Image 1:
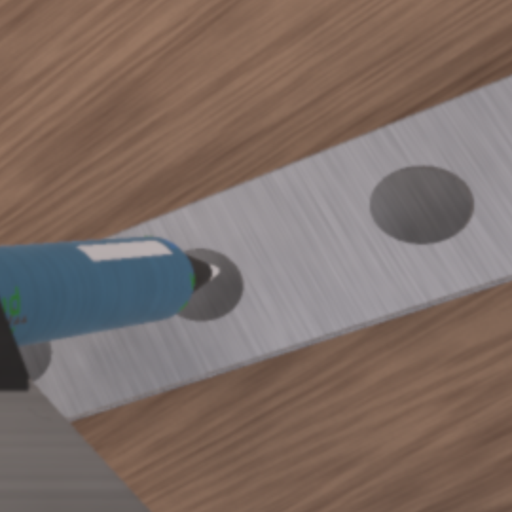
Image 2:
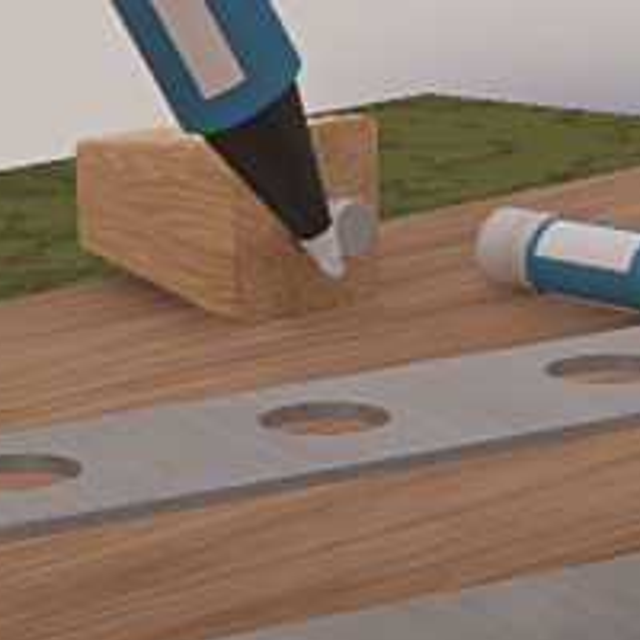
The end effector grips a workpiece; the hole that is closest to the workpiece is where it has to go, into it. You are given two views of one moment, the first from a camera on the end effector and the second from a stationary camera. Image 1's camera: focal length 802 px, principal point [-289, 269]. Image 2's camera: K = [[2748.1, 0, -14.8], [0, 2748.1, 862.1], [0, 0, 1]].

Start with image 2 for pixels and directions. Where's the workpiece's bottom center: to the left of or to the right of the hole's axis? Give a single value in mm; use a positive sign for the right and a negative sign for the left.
+1.4
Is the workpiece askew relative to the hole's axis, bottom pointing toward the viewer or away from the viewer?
away
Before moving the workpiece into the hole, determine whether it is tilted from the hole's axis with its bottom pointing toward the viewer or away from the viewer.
away
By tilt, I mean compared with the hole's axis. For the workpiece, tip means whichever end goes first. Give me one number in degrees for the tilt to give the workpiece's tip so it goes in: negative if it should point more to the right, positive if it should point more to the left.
+25.4°
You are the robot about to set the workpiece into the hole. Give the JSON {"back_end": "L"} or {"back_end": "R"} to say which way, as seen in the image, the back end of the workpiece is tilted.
{"back_end": "L"}
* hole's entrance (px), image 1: [199, 284]
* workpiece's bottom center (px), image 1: [215, 270]
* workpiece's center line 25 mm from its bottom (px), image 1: [137, 280]
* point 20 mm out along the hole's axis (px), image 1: [206, 267]
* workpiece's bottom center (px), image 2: [338, 273]
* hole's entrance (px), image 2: [324, 418]
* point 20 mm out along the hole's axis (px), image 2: [323, 221]
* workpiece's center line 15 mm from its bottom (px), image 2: [271, 150]
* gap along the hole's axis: 14.7 mm
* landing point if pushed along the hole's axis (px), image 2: [338, 416]
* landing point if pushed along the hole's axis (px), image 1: [209, 283]
